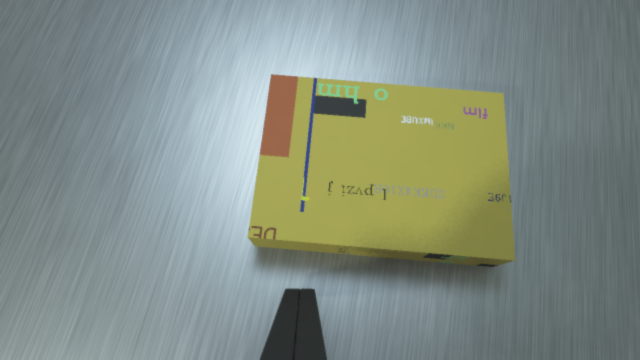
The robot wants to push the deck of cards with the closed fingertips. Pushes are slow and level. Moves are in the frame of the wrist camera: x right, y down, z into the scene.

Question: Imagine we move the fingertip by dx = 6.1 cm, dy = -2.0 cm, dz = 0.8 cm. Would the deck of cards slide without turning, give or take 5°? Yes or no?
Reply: No

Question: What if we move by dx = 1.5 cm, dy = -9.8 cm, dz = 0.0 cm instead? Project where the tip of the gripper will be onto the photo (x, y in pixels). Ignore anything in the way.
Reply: (340, 36)
